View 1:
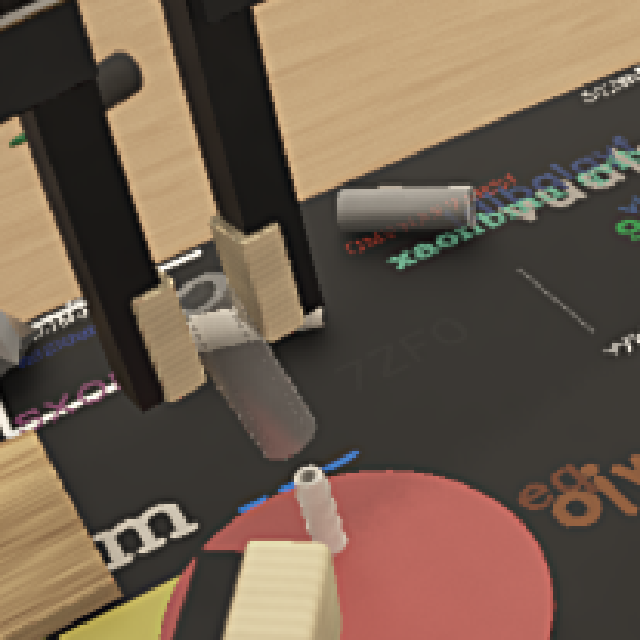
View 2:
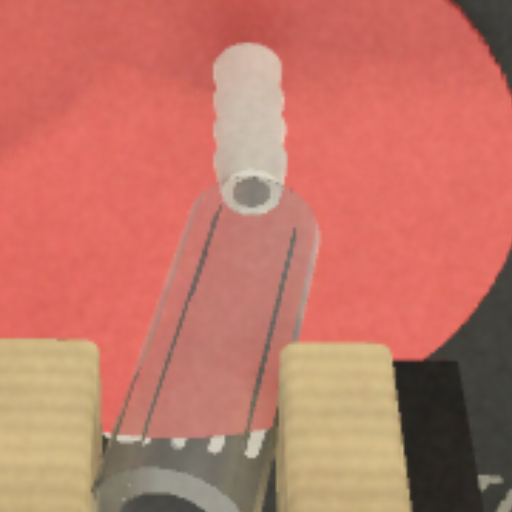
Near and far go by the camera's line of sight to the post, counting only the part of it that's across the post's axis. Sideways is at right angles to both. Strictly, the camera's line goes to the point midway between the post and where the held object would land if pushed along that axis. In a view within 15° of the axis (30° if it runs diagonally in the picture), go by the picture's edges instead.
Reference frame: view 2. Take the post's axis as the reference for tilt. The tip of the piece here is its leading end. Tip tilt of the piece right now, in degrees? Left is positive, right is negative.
-10.5°
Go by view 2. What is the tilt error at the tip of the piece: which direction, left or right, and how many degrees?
Right, 10.5°
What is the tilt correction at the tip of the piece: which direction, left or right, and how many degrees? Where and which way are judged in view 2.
Left, 10.5°
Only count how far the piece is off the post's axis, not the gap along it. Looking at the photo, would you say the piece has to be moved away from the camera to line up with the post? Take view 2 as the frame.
Yes
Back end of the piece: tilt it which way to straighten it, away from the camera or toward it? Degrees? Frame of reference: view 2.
Away from the camera, 7.4°
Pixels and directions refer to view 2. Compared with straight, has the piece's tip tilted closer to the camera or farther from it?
Farther from the camera.
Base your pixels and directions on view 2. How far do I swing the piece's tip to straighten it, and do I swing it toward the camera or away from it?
7.4°, toward the camera
